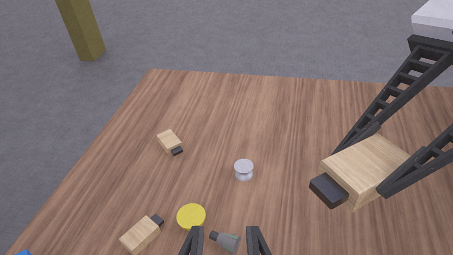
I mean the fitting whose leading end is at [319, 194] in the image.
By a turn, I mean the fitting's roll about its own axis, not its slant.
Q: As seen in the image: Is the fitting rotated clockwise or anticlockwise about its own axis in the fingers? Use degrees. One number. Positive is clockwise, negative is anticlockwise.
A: 12
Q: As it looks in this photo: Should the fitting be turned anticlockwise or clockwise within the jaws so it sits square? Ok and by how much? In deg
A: 12° anticlockwise
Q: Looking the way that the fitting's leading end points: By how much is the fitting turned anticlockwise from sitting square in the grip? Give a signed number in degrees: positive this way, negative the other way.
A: 12
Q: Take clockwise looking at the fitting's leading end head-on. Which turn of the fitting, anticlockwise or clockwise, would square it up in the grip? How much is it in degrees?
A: 12° anticlockwise
